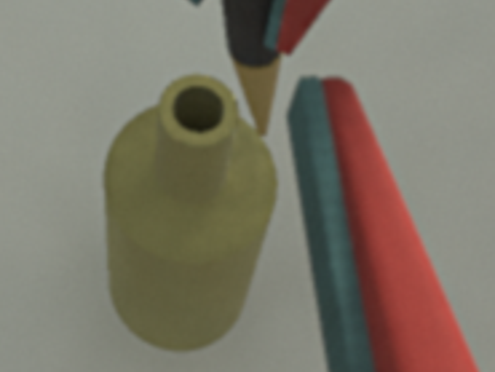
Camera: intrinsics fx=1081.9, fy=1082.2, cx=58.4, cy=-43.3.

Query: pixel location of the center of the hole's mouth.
(198, 109)
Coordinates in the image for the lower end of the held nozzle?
(262, 132)
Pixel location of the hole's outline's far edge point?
(203, 85)
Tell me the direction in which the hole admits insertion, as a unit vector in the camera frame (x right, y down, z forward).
[0.05, 0.56, 0.83]
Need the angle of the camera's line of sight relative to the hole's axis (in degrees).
26°
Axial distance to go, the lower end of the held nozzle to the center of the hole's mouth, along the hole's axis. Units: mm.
7.8 mm
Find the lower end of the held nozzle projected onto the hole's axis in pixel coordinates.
(200, 92)
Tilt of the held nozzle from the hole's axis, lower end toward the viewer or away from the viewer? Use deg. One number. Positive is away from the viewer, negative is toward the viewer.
-3
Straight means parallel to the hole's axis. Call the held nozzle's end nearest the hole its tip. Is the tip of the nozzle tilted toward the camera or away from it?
toward
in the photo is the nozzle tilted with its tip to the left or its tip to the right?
right
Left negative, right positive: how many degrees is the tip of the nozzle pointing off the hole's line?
9°
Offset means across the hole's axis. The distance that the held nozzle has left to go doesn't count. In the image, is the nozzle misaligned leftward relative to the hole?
No
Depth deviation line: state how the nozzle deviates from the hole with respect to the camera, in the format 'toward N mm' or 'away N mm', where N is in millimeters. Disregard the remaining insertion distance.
toward 6.1 mm
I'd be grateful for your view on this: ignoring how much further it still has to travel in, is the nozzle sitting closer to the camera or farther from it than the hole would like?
closer
